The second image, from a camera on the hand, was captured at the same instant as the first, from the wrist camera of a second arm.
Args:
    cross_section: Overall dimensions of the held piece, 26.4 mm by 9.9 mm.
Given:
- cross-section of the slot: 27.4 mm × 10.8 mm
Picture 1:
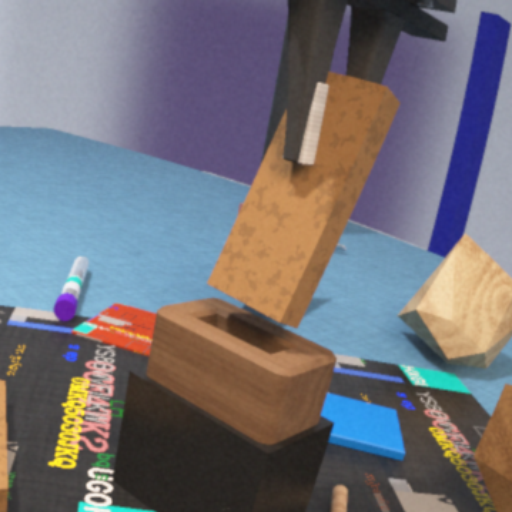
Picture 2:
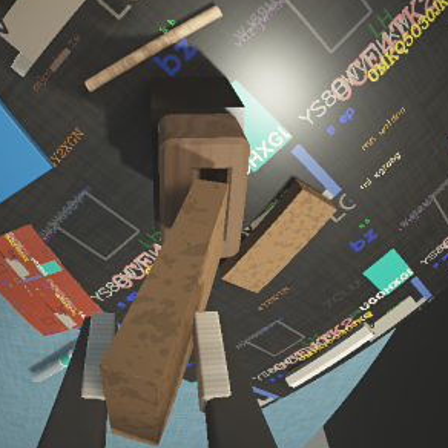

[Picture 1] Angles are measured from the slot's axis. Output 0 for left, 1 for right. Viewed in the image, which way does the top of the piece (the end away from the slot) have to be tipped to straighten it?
0
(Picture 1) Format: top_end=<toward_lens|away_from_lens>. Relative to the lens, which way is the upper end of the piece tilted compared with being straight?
top_end=away_from_lens
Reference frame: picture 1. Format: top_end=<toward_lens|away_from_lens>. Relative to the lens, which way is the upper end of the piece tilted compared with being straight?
top_end=away_from_lens
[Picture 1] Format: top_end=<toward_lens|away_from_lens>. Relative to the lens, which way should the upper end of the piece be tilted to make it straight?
top_end=toward_lens
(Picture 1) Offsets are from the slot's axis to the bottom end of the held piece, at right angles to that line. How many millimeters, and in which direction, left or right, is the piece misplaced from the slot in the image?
1.1 mm, right
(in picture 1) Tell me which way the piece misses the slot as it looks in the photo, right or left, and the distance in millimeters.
Right, 1.1 millimeters
